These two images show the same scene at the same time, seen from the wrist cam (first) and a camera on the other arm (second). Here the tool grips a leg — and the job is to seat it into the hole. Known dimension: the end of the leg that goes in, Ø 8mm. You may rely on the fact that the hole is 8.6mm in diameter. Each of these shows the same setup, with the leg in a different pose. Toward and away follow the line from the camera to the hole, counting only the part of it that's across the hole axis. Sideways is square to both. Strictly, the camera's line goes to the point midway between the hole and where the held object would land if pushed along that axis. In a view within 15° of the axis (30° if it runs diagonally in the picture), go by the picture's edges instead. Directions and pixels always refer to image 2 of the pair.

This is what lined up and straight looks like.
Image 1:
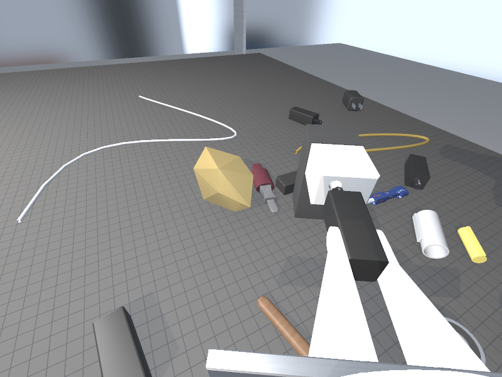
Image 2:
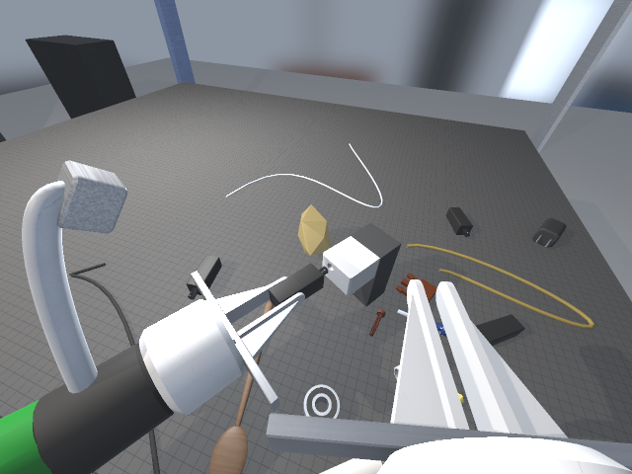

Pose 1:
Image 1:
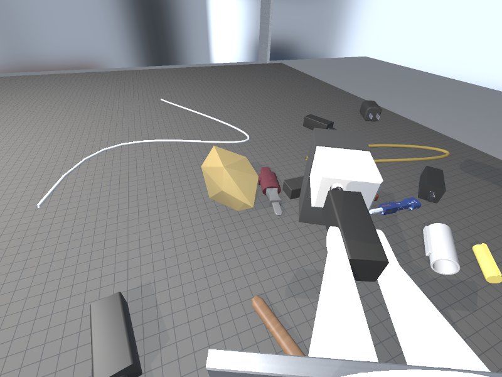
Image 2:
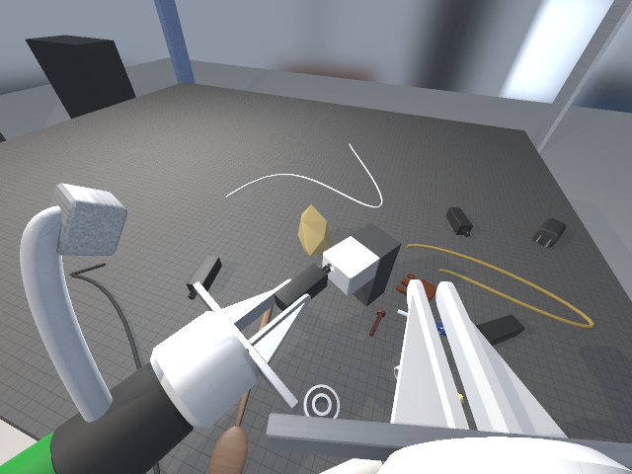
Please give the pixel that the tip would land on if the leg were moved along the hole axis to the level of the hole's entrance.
(330, 266)

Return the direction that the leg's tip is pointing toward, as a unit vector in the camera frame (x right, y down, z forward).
[0.70, -0.49, 0.51]

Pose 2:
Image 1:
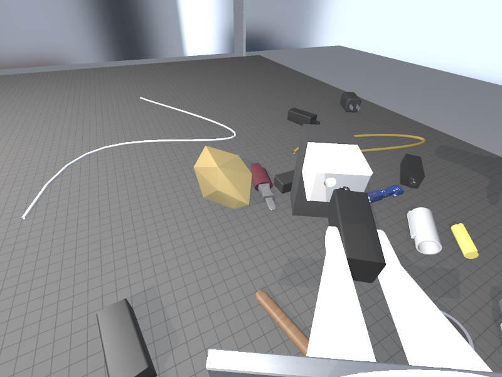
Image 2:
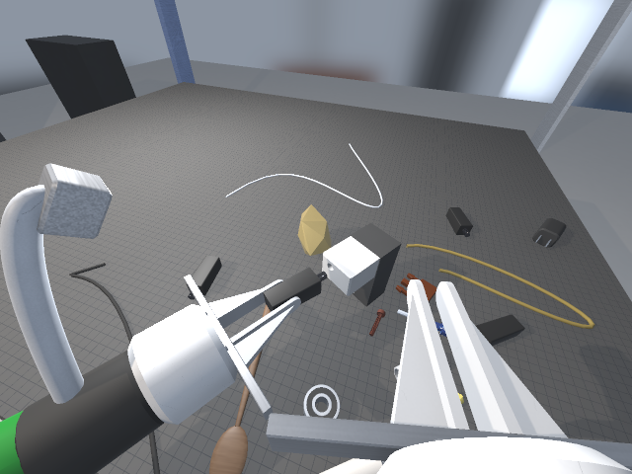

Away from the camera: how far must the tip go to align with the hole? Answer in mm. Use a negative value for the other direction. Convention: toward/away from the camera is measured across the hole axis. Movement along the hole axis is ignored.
5.7

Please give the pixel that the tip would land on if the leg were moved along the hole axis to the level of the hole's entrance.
(334, 268)

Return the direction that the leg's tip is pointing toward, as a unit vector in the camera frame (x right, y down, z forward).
[0.83, -0.39, 0.41]

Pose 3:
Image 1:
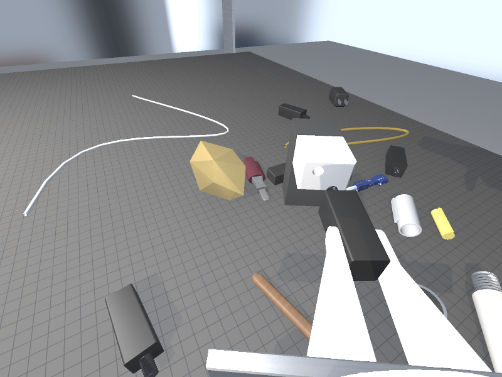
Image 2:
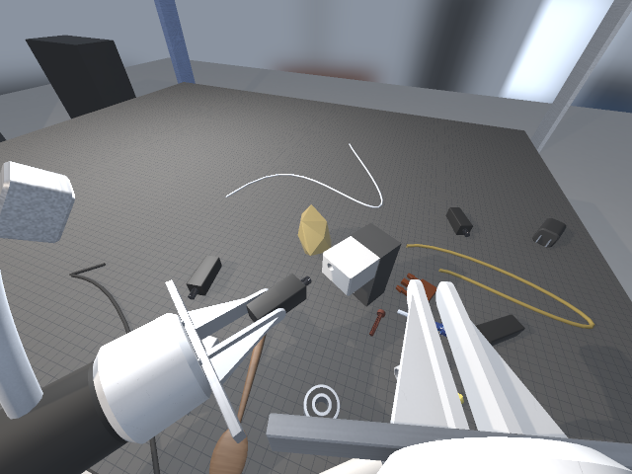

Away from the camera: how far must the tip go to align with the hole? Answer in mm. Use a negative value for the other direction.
6.1

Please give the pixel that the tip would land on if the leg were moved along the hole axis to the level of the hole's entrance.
(332, 264)

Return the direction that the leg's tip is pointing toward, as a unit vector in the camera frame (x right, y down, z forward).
[0.74, -0.45, 0.50]

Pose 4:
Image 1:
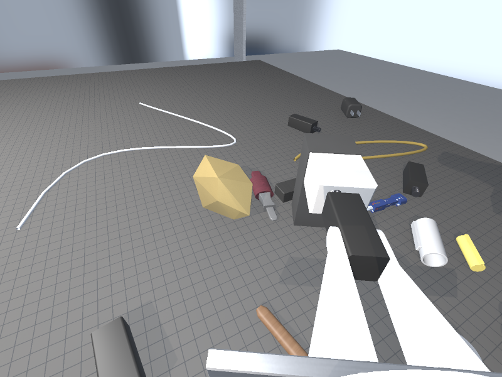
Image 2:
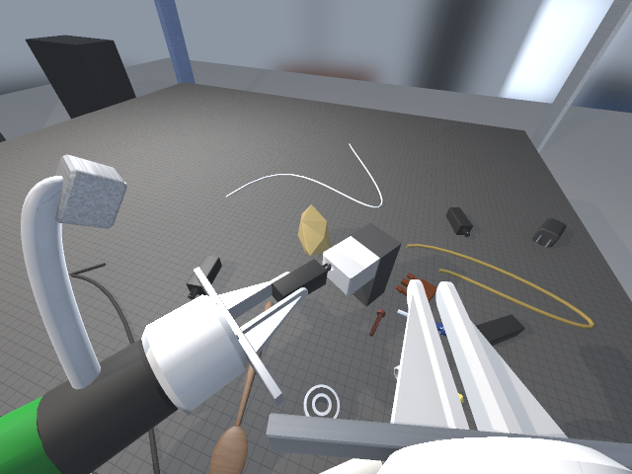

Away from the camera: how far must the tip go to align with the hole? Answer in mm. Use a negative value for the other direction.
2.7

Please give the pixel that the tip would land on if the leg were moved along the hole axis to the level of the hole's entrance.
(330, 265)

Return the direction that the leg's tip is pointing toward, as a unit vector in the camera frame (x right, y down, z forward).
[0.76, -0.37, 0.53]
